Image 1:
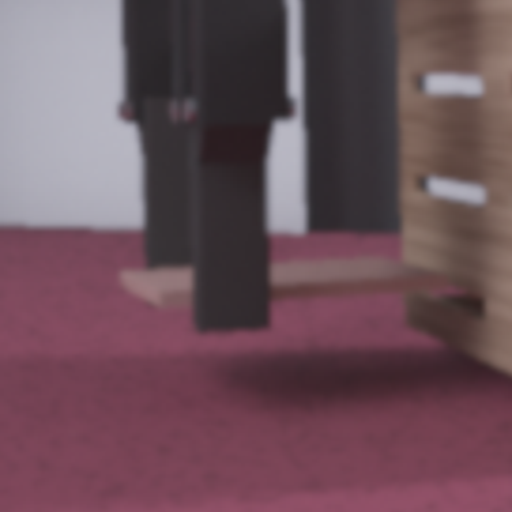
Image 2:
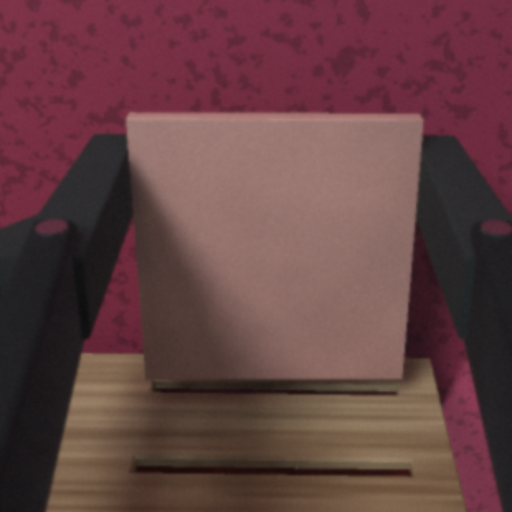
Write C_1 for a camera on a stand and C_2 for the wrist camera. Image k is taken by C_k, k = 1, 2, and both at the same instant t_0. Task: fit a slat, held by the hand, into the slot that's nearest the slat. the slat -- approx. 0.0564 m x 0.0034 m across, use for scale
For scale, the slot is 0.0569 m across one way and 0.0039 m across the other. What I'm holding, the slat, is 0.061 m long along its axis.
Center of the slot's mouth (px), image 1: (446, 295)
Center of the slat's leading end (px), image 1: (412, 272)
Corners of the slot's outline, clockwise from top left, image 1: (412, 275), (484, 300), (484, 318), (413, 291)
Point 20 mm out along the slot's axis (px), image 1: (361, 300)
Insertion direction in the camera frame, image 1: [0.93, -0.02, 0.36]
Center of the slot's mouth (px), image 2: (275, 386)
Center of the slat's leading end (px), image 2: (274, 374)
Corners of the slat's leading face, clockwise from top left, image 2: (147, 370), (399, 369), (401, 379), (145, 380)
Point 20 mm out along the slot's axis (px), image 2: (276, 314)
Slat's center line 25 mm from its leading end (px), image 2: (274, 278)
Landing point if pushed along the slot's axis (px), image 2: (273, 403)
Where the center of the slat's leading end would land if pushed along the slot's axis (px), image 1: (446, 270)
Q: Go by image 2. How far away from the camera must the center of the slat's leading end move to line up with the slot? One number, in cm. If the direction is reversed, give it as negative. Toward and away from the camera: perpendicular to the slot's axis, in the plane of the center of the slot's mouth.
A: +0.57
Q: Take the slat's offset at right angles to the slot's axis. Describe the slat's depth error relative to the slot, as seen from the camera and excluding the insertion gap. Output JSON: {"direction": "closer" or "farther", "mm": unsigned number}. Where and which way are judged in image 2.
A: {"direction": "closer", "mm": 5.7}
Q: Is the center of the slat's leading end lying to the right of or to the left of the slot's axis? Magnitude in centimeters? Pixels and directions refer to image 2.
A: 0.04 cm left
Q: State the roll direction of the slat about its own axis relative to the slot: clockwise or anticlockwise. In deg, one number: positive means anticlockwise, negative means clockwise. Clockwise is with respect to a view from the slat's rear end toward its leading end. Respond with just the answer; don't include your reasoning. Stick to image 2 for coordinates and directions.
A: +1
